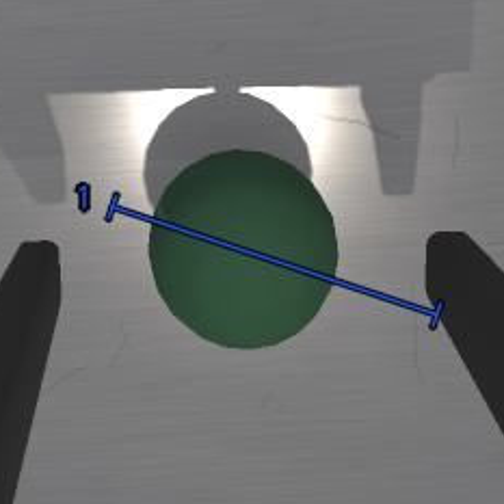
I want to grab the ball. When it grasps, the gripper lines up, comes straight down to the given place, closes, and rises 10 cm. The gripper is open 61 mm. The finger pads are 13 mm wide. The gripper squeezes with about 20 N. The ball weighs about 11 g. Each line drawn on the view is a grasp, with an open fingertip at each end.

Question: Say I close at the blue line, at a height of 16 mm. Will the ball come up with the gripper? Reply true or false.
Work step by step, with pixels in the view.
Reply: Open fingertips: (112, 206) and (436, 314)
Way in: clear.
The fingers overlap it by 16 mm from their tips.
Width at the pads: 32 mm
Once gripped, the pads press on it head-on.
Weight: about 11 g
Center of mass: (242, 244), 1 mm horizontally from the middle of where it's gripped
The pads can hold that.
Answer: true
